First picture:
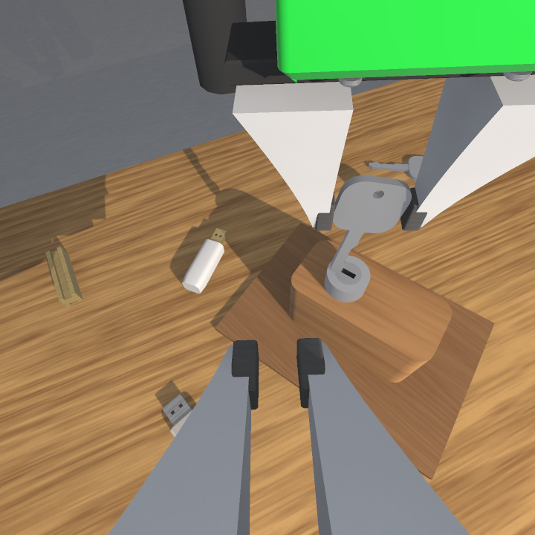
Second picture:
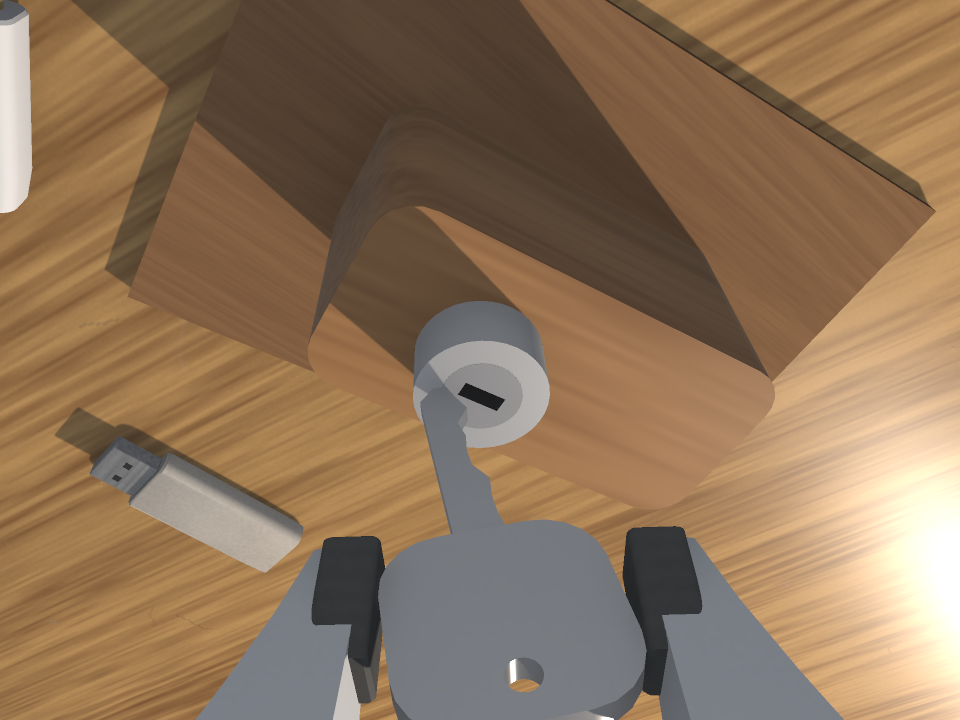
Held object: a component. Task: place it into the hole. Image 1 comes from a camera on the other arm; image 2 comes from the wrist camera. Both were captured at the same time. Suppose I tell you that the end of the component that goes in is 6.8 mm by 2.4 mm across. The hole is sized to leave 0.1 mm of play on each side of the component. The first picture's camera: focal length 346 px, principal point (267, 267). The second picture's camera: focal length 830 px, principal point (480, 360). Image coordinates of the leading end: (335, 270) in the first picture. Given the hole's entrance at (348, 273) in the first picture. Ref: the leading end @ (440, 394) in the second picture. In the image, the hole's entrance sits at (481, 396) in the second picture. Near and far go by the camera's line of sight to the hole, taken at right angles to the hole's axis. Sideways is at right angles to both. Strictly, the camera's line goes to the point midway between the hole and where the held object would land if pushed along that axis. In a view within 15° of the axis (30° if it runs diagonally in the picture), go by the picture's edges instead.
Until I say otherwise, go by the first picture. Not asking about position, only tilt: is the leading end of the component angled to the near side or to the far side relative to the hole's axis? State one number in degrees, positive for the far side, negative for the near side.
-7
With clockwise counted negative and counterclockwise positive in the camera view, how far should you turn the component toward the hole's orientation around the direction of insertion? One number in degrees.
-32°
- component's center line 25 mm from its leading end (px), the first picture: (352, 238)
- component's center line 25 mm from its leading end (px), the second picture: (471, 501)
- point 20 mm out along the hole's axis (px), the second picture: (487, 489)
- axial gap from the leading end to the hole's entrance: 0.4 mm
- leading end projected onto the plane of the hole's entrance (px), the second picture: (440, 392)
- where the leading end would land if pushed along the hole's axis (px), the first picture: (335, 270)
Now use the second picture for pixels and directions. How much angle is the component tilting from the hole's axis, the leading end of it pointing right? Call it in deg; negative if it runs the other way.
-9
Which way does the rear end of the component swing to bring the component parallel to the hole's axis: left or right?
left
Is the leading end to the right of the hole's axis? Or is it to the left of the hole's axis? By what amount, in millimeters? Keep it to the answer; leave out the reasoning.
6.4 mm left
